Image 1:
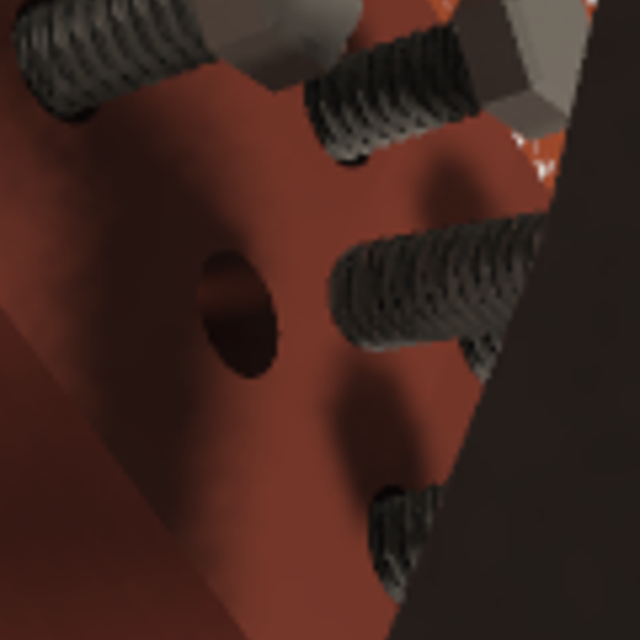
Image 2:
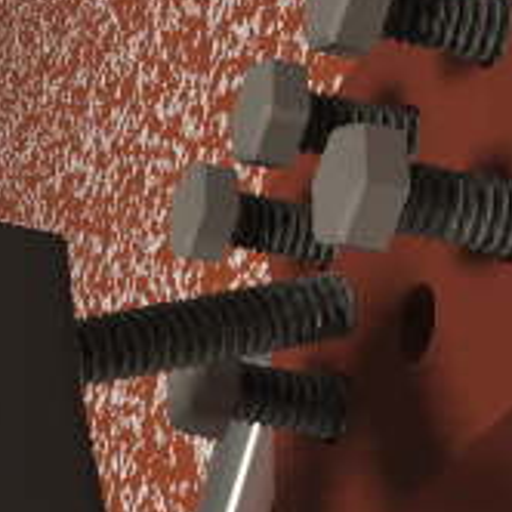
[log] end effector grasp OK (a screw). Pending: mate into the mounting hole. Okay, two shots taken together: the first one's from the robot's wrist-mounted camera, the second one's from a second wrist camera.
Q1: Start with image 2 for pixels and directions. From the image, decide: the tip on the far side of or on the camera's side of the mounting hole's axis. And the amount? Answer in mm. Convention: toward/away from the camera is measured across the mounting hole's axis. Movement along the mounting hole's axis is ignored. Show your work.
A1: Image 2: tip at (341, 303), mounting hole at (417, 322)
Image 1: tip at (367, 296), mounting hole at (239, 313)
Let g be the gap along the axis, d the offset away from image 2's camera, and s the offset downward in image 2
s ≈ -0.4 mm
In image 2 it looks 6.4 mm out along the axis: 0.92 g + 0.4 d = 6.4
In image 1 it looks 1.3 mm across the axis (down is positive): -1.0 d - 0.04 s = 1.3
Solving: g = 7.5 mm, d = -1.3 mm
Answer: 1.3 mm to the camera's side
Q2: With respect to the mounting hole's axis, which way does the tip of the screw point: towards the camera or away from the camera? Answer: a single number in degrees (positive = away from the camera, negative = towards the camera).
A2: 7
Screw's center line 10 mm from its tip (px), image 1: (495, 275)
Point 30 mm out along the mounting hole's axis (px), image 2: (85, 260)
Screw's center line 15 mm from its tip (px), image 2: (180, 334)
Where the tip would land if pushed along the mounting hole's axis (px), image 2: (423, 319)
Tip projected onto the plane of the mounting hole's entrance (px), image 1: (249, 335)
